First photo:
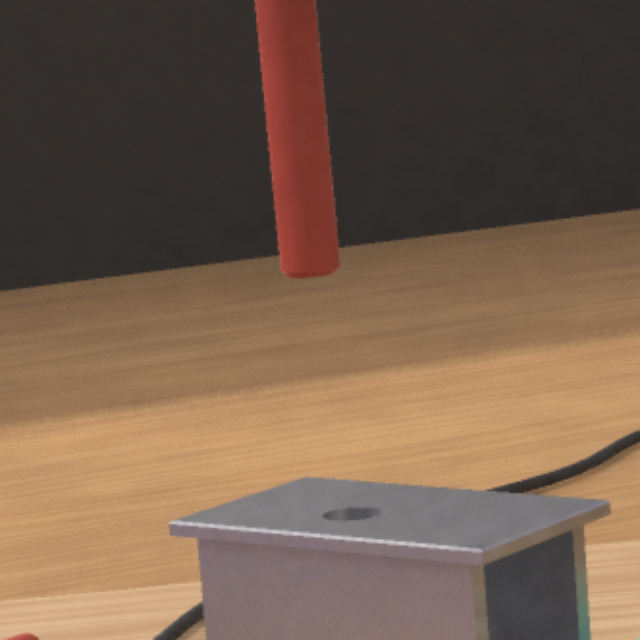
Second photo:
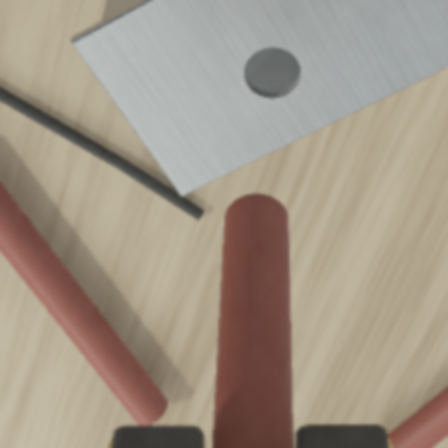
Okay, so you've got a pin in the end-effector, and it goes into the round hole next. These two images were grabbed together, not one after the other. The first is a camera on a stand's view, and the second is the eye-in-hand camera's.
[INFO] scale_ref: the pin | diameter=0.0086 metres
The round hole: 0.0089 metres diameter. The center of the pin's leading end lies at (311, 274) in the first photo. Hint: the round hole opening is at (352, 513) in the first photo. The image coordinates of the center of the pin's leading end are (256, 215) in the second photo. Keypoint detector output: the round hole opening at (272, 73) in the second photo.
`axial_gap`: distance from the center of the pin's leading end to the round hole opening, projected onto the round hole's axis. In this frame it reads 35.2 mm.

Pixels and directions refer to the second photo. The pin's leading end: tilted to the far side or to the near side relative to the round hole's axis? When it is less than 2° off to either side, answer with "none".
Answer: none
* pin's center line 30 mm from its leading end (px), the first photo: (291, 65)
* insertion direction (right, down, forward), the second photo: [0.02, -0.57, 0.82]
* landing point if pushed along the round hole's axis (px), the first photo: (329, 513)
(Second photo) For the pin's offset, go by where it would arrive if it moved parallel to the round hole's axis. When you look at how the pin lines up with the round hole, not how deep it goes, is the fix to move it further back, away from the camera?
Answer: No
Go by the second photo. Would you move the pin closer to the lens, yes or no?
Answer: Yes
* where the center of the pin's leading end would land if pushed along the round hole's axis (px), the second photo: (256, 87)
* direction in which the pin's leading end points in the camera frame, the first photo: [0.08, 0.98, 0.19]
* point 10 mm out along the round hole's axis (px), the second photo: (273, 105)
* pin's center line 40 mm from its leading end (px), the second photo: (253, 437)
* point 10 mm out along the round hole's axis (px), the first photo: (347, 446)
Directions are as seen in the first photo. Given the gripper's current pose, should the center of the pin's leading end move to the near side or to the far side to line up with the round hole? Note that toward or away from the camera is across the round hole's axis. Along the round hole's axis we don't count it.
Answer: near side
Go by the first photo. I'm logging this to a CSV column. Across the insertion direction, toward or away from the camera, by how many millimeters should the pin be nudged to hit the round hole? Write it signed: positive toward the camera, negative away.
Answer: 1.4
